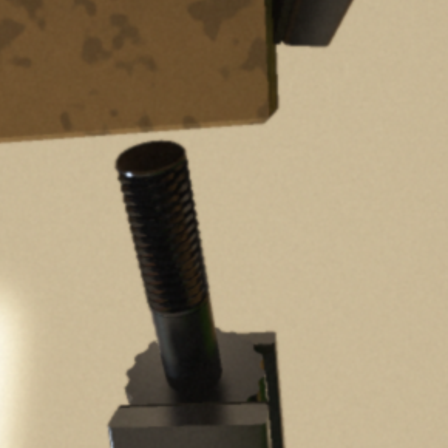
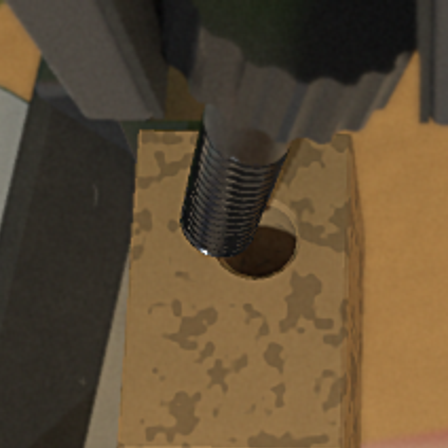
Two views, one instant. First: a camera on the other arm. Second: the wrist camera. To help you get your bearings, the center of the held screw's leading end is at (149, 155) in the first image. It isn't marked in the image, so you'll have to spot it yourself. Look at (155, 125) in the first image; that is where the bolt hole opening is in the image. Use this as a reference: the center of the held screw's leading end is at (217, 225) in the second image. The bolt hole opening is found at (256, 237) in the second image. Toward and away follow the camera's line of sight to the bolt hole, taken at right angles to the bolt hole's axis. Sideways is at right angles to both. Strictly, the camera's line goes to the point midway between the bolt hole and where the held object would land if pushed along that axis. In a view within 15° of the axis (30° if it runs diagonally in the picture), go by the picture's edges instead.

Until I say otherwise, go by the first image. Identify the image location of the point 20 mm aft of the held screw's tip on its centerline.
(179, 303)
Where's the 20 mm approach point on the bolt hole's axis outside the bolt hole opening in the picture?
(171, 299)
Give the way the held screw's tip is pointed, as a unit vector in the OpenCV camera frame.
[-0.15, -0.77, -0.62]
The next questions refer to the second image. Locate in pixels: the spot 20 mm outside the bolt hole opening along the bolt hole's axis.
(214, 130)
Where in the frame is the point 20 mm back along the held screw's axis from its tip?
(250, 118)
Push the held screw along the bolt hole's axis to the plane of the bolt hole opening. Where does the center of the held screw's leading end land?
(223, 237)
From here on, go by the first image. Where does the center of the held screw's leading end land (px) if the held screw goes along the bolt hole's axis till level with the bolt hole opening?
(147, 127)
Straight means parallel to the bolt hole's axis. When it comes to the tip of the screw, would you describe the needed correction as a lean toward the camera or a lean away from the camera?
Away
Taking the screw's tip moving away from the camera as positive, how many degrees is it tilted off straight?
-20°
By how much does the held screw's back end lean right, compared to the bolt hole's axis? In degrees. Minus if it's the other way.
5
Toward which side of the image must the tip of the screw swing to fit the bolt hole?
Right
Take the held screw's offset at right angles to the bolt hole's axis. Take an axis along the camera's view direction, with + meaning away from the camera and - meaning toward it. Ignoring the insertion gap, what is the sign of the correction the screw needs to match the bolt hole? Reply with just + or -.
+
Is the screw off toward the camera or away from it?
toward
